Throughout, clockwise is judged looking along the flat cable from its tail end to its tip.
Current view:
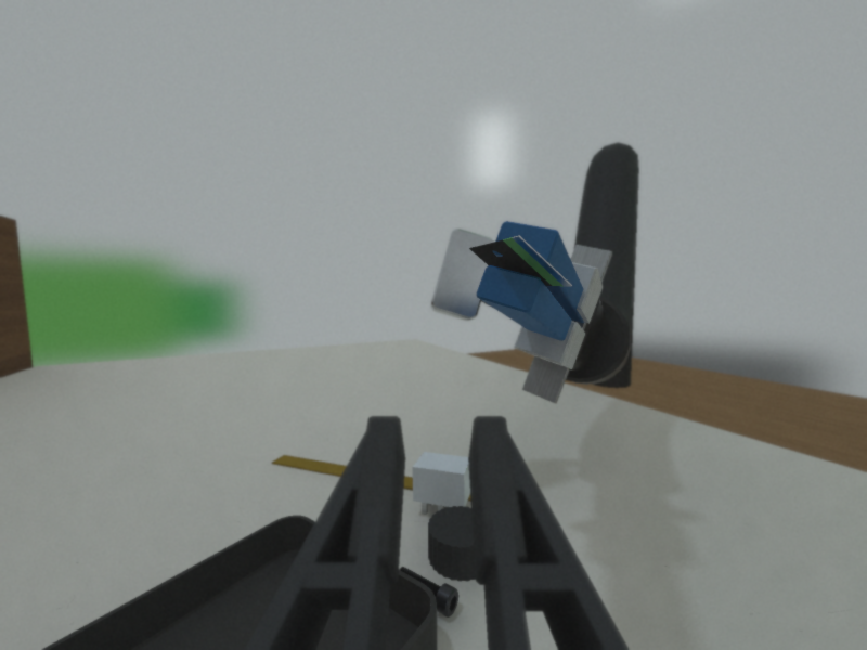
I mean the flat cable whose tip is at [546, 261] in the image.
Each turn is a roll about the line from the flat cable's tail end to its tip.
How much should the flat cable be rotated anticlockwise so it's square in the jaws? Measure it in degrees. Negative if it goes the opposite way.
-16
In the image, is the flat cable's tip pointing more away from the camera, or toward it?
toward
